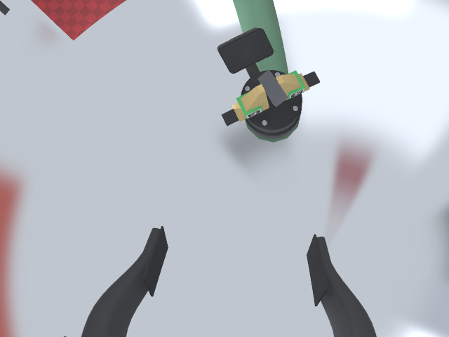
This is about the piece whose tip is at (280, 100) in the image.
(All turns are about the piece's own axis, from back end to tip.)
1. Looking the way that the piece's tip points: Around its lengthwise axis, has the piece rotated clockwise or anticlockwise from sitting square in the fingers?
Clockwise

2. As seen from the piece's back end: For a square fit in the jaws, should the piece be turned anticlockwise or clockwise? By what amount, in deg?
Anticlockwise, 20 degrees

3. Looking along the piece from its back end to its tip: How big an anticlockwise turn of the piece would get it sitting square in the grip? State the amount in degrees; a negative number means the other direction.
20

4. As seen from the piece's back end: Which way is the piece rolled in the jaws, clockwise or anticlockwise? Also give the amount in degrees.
Clockwise, 20 degrees
